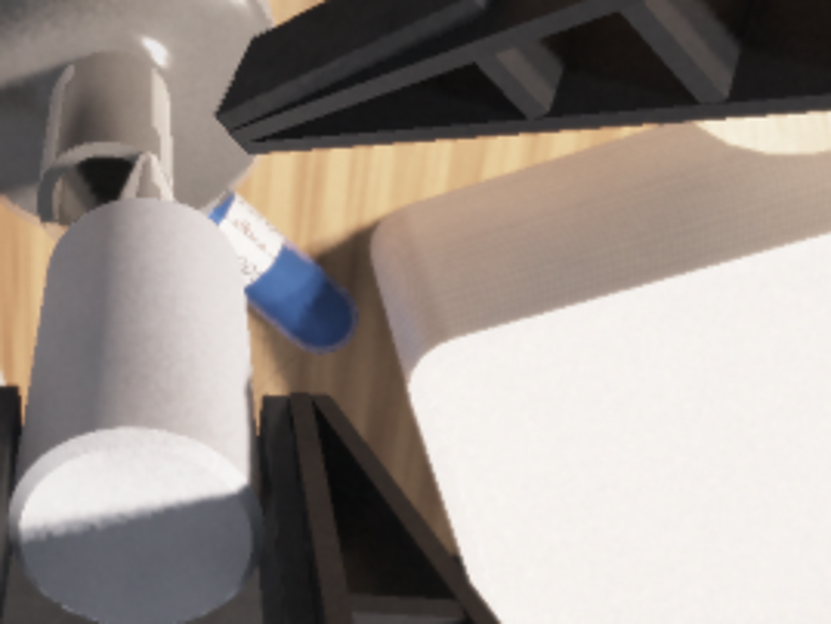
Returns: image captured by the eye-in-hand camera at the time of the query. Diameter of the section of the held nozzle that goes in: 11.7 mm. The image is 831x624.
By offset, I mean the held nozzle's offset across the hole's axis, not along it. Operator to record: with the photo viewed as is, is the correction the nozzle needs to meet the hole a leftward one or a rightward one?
Leftward

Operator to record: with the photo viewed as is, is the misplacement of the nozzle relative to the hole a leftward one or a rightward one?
Rightward

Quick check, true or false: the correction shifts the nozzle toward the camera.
False
